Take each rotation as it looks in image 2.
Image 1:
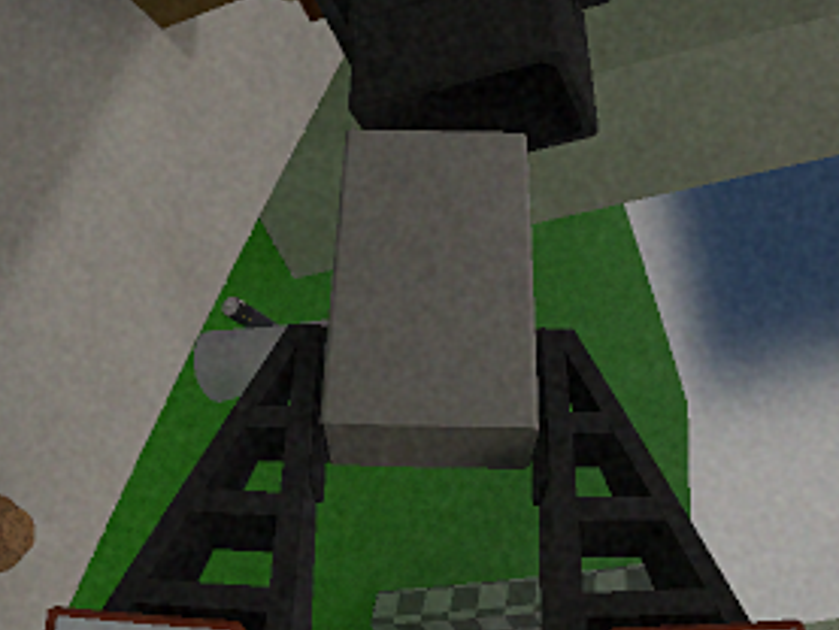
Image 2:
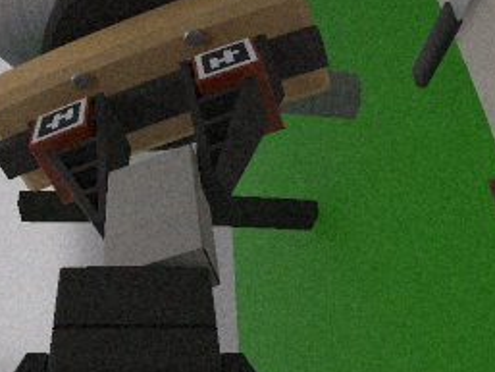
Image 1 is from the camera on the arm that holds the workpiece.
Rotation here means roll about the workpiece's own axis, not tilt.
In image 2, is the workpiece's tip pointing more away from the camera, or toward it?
toward

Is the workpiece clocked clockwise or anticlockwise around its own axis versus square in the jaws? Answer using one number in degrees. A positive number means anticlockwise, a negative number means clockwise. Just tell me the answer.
0
